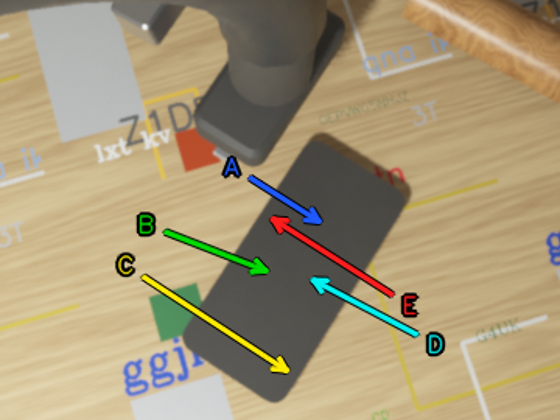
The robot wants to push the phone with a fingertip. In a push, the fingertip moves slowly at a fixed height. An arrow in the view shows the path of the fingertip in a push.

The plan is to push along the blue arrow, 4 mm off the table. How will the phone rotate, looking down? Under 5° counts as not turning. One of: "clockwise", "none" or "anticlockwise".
clockwise
